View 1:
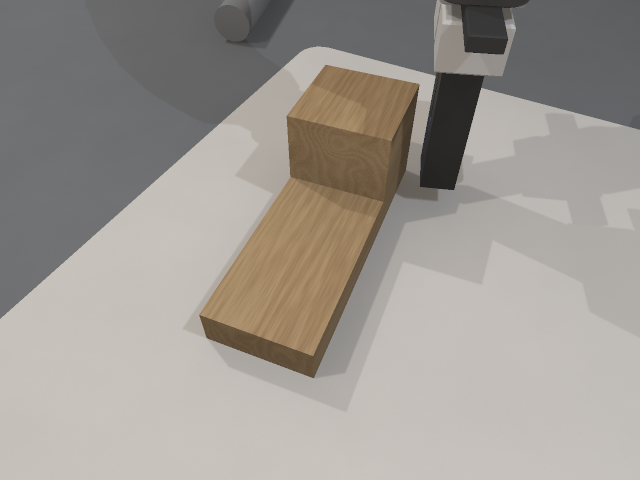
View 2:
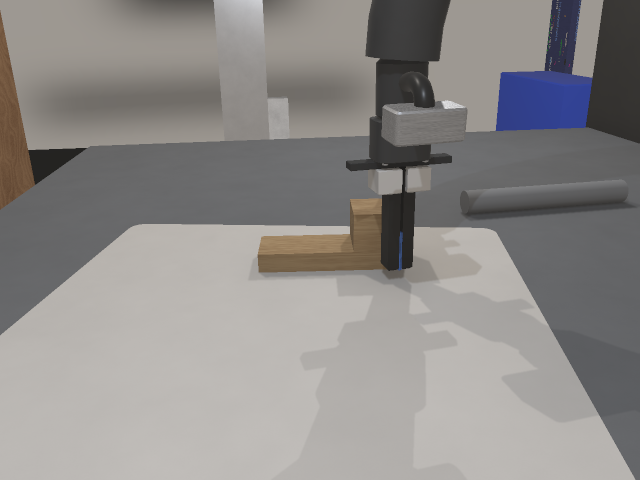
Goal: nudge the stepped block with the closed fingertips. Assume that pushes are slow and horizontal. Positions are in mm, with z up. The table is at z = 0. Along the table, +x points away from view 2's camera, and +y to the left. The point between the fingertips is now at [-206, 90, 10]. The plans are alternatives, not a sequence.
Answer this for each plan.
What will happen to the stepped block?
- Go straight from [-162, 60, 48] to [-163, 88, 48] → It slides along with almost no turn.
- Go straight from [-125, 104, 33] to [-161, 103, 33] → It slides, and turns clockwise by about 20° (seen from above).
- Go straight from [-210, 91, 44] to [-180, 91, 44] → It slides, and turns counterclockwise by about 15° (seen from above).
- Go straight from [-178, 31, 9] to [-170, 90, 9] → It slides along with almost no turn.
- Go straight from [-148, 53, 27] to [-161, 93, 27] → It slides along with almost no turn.
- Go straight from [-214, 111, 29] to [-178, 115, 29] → It slides, and turns counterclockwise by about 15° (seen from above).
